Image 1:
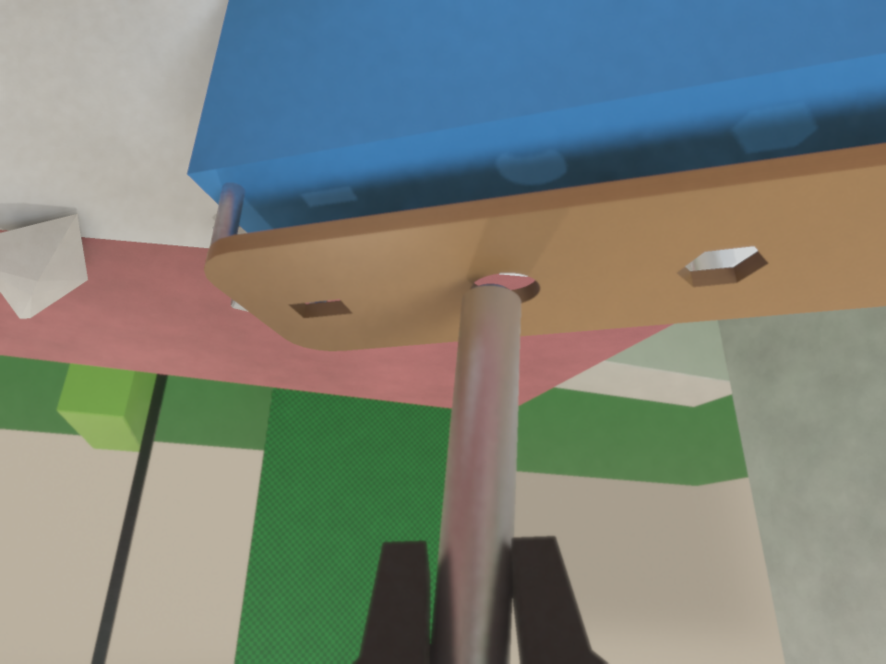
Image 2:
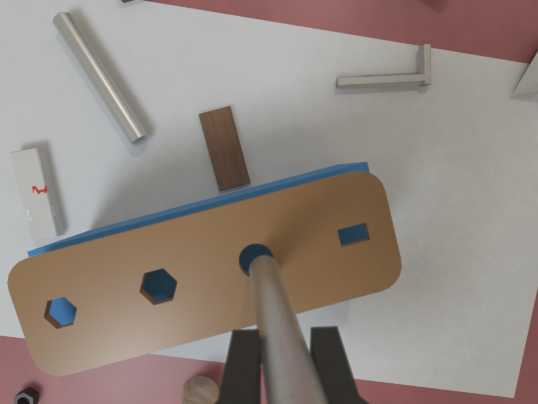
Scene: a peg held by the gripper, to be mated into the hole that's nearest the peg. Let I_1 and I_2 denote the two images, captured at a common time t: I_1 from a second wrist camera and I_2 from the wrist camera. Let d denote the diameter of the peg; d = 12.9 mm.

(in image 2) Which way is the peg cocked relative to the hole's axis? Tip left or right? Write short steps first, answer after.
Tip at (263, 267)
50 mm back along its center line: (279, 332)
If it were straight, that would be at (265, 315)
The difference has a component of 13.5 px right
At about 3.38 px/mm, that's 13.5 / 3.38 = 4.0 mm
Its rear end leans asin(4.0 / 50) = 5° that way, so its tip points left
Answer: left
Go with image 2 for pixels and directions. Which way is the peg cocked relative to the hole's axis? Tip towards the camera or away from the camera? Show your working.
Tip at (263, 267)
50 mm back along its center line: (279, 332)
If it were straight, that would be at (265, 315)
The difference has a component of 18.0 px away from the camera
At about 3.26 px/mm, that's 18.0 / 3.26 = 5.5 mm
Its rear end leans asin(5.5 / 50) = 6° that way, so its tip points towards the camera
Answer: towards
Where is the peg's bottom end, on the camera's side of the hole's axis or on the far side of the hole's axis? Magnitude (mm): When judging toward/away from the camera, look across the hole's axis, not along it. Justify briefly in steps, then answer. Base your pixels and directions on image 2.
Image 2: tip at (263, 267), hole at (256, 260)
Image 1: tip at (491, 295), hole at (504, 290)
Let g be the gap along the axis, d the offset away from image 2's camera, and s the offset to the right in image 2
s ≈ 3.2 mm
In image 2 it looks 2.9 mm out along the axis: 0.26 g + 0.97 d - 0.04 s = 2.9
In image 1 it looks 1.0 mm out along the axis: 0.89 g - 0.46 d - 0.05 s = 1.0
Solving: g = 2.6 mm, d = 2.4 mm
Answer: far side, 2.4 mm
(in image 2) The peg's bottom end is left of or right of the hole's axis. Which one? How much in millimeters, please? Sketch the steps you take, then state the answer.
Tip at (263, 267), hole at (256, 260)
Gap along the axis ≈ 2.6 mm
Pushed straight in, it lands at (263, 266)
Its miss has a component of 7.2 px right
Scale that way ≈ 2.23 px/mm
Offset = 7.2 / 2.23 = 3.2 mm
Answer: right, 3.2 mm
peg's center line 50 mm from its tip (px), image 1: (477, 531)
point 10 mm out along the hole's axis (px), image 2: (256, 267)
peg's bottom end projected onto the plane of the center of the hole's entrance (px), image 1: (491, 285)
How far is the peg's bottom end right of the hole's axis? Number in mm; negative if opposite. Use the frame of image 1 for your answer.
-3.0
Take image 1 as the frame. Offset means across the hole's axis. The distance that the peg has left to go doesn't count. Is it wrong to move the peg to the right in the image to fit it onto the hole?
No
